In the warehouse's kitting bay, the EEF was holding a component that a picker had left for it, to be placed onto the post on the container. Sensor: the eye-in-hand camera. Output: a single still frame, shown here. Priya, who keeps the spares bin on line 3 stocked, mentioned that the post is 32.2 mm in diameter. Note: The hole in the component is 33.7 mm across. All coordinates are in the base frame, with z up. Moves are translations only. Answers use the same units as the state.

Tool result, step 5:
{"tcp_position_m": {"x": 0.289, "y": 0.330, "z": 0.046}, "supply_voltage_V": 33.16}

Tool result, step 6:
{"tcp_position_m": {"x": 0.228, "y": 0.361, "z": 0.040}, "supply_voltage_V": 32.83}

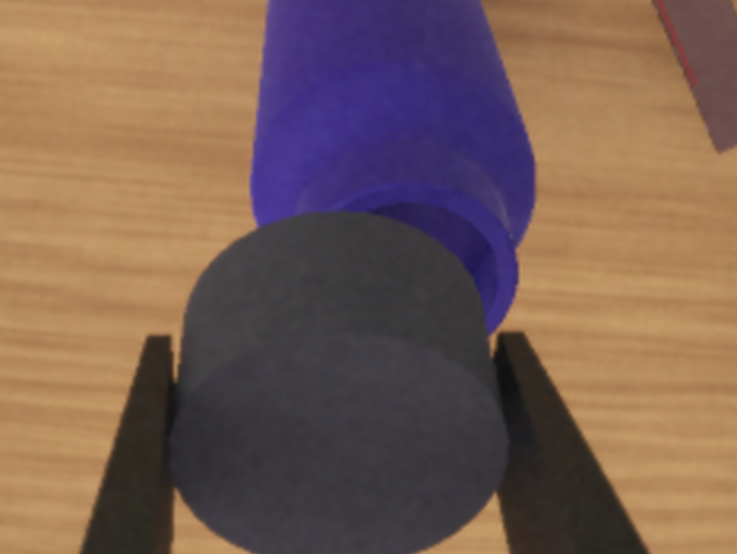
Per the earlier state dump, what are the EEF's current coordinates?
{"x": 0.228, "y": 0.361, "z": 0.040}
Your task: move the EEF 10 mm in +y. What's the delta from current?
{"x": 0.000, "y": 0.010, "z": 0.000}
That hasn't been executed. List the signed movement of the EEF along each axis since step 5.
{"x": -0.061, "y": 0.031, "z": -0.006}
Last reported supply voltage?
32.83 V
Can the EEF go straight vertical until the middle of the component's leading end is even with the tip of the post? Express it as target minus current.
{"x": 0.000, "y": 0.000, "z": -0.018}
